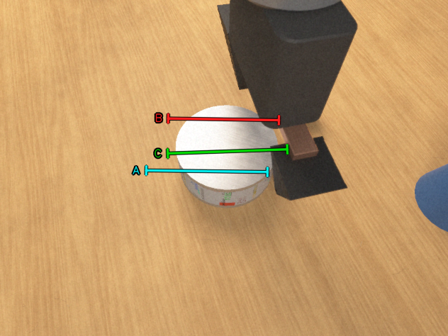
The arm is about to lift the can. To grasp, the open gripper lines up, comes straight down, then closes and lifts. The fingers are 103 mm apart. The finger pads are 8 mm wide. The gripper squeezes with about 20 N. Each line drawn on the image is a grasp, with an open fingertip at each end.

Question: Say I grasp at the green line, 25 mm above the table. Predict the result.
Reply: It's held firmly, and lifts cleanly.
